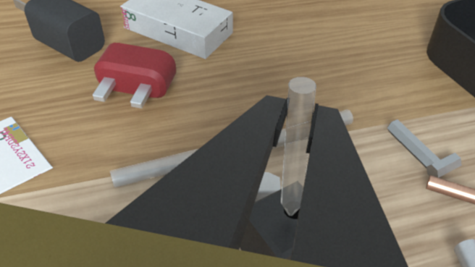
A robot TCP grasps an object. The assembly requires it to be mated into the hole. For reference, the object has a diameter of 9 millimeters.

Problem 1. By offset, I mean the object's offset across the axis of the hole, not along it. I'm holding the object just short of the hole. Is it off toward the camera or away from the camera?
It's off toward the camera.
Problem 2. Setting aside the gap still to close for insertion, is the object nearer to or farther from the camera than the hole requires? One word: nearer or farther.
nearer
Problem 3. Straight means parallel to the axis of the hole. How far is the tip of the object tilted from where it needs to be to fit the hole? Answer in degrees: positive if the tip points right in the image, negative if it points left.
+2°
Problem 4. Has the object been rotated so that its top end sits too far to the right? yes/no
no
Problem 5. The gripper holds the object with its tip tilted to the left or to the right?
The tip is tilted to the right.
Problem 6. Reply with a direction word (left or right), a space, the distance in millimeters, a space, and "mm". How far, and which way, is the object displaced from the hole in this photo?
left 1.5 mm
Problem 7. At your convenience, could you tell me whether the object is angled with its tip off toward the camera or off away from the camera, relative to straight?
Toward
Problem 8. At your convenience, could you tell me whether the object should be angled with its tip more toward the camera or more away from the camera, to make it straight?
Away
